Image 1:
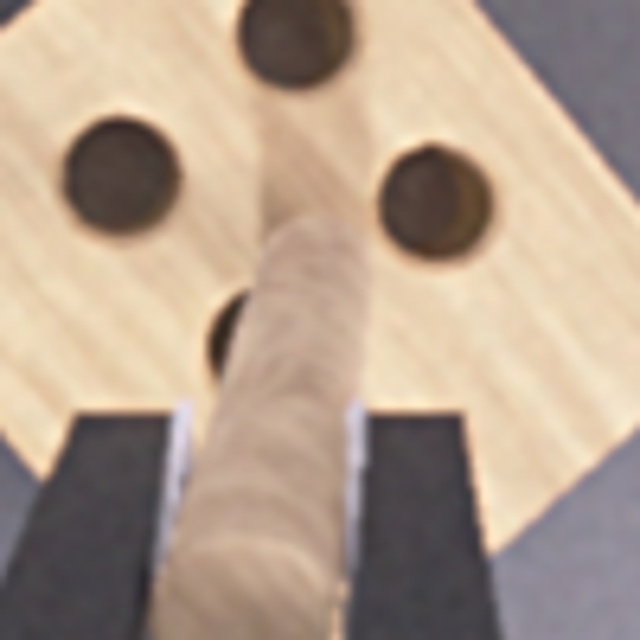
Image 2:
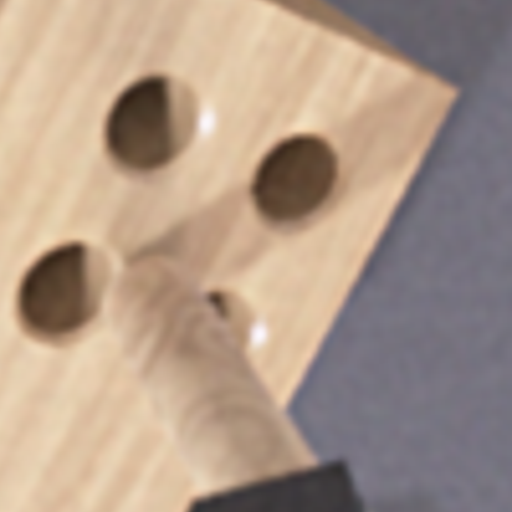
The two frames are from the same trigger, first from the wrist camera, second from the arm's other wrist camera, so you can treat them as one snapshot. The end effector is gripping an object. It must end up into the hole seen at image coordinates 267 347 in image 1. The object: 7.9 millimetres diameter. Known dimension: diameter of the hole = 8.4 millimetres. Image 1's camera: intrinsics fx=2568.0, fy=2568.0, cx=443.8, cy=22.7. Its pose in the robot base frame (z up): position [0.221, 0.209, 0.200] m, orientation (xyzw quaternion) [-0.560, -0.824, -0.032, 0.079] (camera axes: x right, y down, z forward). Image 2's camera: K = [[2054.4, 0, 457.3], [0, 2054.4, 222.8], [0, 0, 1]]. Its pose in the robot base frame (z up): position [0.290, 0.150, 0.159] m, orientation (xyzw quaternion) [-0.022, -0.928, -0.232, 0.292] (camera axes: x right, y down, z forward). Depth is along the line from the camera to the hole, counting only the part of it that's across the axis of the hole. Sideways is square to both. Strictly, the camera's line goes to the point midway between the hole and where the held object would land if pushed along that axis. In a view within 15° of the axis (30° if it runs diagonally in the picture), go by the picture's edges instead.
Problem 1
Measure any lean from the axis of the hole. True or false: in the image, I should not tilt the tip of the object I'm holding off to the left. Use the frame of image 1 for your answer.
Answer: False

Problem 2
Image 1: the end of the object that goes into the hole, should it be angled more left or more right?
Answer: left

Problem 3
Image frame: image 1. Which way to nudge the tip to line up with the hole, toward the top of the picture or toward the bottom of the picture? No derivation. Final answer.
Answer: down

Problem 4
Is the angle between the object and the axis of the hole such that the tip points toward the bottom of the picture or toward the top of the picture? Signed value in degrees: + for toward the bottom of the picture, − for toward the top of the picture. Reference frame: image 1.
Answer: -10
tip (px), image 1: (318, 270)
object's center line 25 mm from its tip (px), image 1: (297, 367)
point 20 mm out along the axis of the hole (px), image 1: (299, 377)
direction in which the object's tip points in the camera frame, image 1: [0.00, -0.13, 0.99]
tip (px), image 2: (150, 299)
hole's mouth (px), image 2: (70, 292)
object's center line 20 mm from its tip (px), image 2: (215, 407)
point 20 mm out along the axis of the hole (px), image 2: (184, 413)
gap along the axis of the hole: 1.9 mm
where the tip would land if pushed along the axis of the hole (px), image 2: (139, 289)
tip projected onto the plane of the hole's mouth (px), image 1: (314, 268)

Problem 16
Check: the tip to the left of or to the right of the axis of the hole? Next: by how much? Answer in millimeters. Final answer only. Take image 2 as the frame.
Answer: 4.2 mm right

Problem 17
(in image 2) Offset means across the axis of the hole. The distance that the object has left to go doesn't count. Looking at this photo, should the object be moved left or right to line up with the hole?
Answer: It should be moved left.
